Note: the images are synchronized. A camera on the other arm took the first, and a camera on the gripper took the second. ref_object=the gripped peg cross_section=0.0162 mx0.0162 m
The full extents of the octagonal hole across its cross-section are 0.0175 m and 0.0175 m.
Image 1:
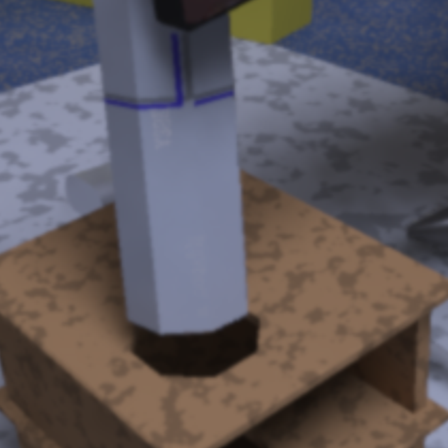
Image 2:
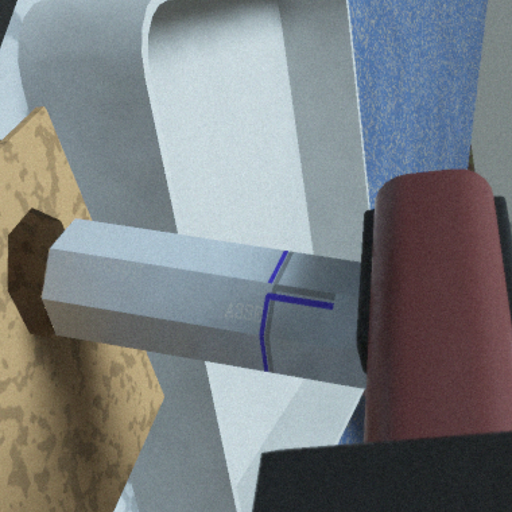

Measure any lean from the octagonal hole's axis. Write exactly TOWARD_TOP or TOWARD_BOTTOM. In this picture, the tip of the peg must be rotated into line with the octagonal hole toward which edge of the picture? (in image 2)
TOWARD_BOTTOM

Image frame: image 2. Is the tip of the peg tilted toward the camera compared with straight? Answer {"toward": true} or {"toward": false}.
{"toward": false}

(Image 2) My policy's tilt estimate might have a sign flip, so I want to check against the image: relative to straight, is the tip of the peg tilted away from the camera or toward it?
The tip is tilted away from the camera.

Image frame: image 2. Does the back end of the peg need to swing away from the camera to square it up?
Yes

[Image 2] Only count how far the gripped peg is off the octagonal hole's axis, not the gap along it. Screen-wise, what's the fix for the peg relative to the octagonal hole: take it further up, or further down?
Take it further up on the screen.

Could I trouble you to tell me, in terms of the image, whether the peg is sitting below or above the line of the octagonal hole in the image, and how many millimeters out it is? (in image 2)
Below, 1 mm
